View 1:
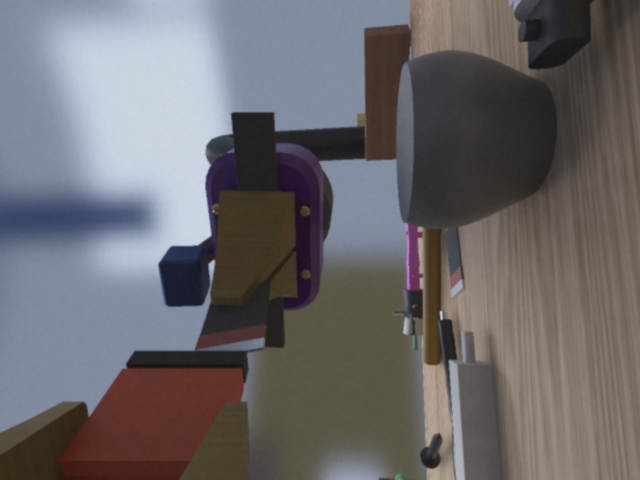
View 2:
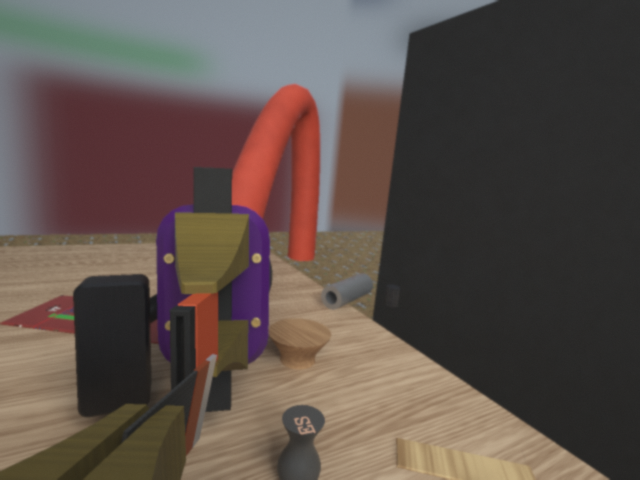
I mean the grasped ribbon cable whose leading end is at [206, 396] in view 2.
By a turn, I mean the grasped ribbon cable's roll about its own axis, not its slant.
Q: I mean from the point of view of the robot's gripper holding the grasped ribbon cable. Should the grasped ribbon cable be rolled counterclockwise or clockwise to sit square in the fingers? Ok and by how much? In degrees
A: counterclockwise, 11 deg
